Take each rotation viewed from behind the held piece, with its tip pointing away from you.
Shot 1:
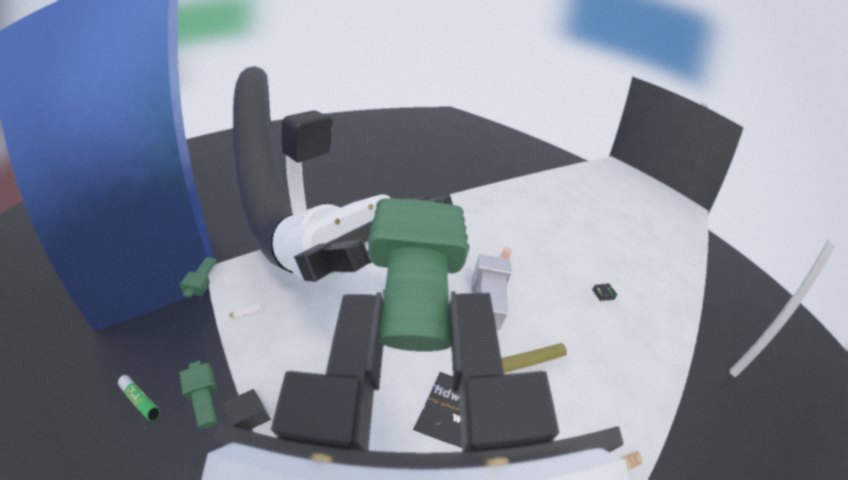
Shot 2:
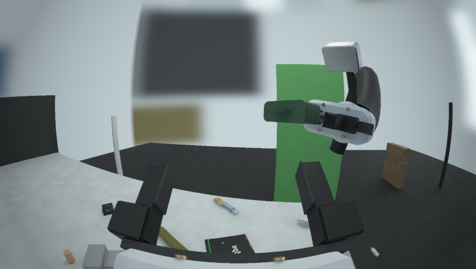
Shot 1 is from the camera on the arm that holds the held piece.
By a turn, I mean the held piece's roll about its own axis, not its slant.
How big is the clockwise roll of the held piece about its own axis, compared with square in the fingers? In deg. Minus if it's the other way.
9

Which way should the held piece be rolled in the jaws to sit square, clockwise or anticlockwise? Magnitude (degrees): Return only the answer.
9° anticlockwise
